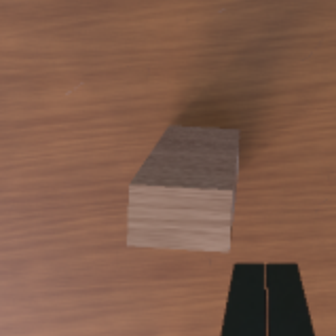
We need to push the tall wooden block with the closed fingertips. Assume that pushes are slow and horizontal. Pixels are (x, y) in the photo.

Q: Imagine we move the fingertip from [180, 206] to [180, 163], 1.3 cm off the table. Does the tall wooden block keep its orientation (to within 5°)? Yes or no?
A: No
